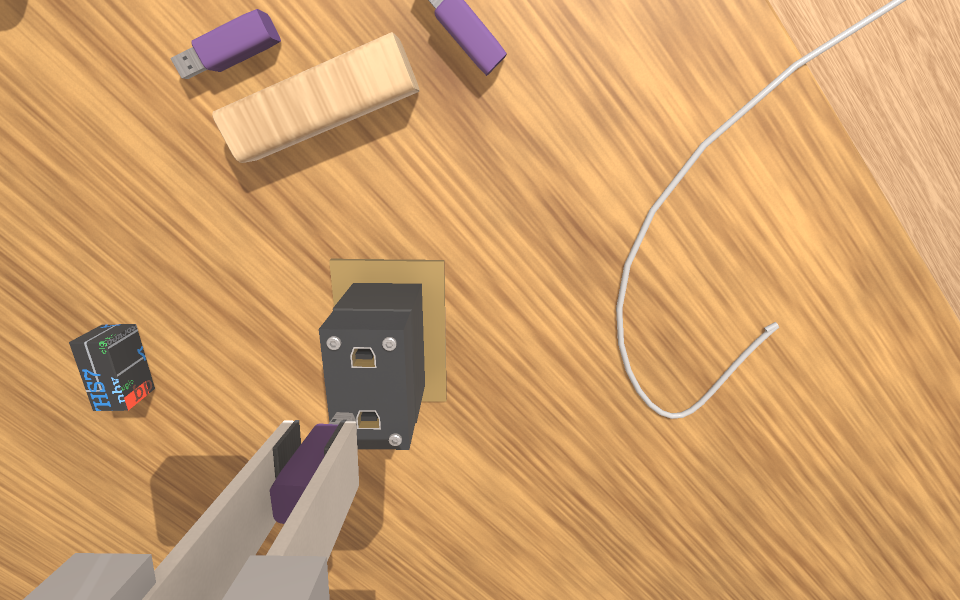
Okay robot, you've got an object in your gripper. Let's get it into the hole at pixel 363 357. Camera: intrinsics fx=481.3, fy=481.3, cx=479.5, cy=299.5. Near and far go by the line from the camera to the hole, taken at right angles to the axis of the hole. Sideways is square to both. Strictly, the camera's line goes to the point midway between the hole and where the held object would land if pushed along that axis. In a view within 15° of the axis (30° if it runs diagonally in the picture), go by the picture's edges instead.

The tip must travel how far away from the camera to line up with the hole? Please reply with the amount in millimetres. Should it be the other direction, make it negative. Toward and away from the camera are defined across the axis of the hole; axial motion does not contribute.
-11.5

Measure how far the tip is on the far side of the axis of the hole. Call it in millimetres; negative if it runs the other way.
11.5

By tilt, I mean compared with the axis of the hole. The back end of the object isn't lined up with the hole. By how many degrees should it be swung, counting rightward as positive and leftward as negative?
+5.2°

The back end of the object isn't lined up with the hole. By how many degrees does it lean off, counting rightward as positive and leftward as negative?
-5.2°

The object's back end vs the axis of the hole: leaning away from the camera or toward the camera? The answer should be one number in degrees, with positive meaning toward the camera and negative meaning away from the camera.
1.4

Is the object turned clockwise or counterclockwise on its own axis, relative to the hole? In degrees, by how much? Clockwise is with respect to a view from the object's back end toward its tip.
0.0°

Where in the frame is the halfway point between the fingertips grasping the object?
[322, 452]

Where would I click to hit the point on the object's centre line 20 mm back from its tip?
[323, 455]

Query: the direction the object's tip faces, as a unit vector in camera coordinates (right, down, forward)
[0.08, -0.29, 0.95]

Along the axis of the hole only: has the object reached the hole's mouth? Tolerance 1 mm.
No

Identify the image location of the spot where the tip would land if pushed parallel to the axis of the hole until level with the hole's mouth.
[362, 385]

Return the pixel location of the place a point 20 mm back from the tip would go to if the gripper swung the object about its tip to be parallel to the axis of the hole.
[328, 459]

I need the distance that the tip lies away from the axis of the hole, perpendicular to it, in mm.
12.3
